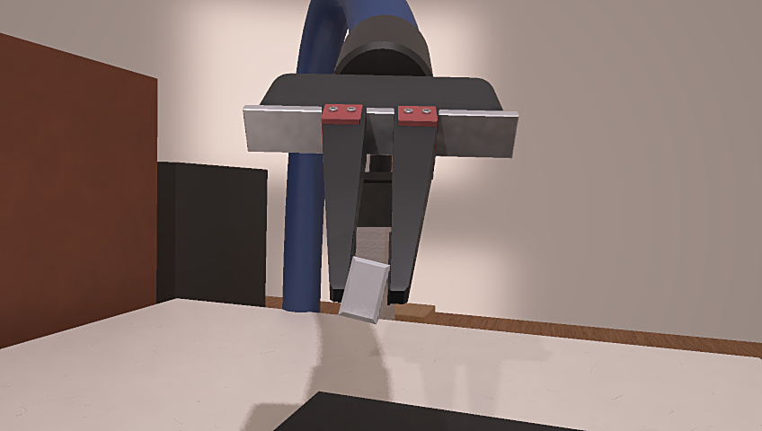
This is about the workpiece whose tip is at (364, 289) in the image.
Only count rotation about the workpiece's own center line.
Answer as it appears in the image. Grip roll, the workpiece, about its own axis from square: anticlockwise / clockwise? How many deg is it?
clockwise, 12°
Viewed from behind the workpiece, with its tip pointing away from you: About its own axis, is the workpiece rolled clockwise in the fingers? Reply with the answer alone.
no
